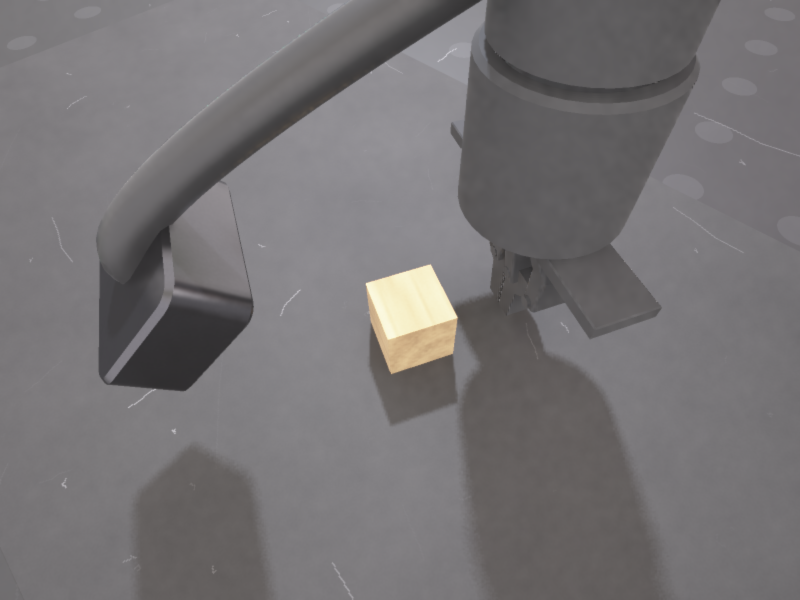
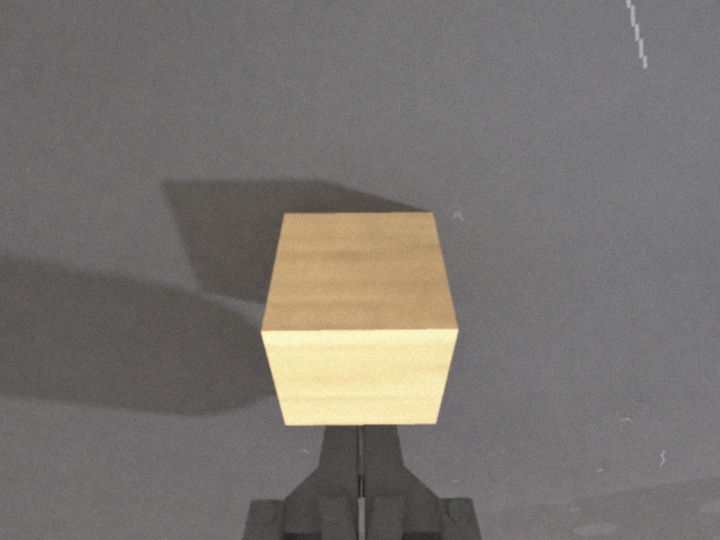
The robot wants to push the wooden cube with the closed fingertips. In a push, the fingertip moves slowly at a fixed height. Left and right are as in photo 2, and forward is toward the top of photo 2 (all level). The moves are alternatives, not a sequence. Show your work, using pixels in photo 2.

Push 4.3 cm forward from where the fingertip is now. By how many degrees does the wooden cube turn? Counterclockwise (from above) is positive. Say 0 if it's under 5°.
Center of mass: (359, 318)
Path: (360, 411) to (359, 310)
The line of the push goes through the center of mass.
That leaves almost no lever to turn it.
Answer: 0

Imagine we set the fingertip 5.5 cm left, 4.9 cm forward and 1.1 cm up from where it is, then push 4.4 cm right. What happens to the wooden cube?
Center of mass: (359, 318)
Path: (57, 335) to (301, 332)
Looking along the push, its line passes 0.1 cm left of the center of mass.
That leaves almost no lever to turn it.
Answer: It slides along with almost no turn.

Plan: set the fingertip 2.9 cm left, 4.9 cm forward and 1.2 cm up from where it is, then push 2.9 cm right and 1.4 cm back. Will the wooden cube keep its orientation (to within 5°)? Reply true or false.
Center of mass: (359, 318)
Path: (197, 340) to (357, 380)
Looking along the push, its line passes 1.2 cm right of the center of mass.
Pushing on the right turns it counterclockwise.
Answer: false
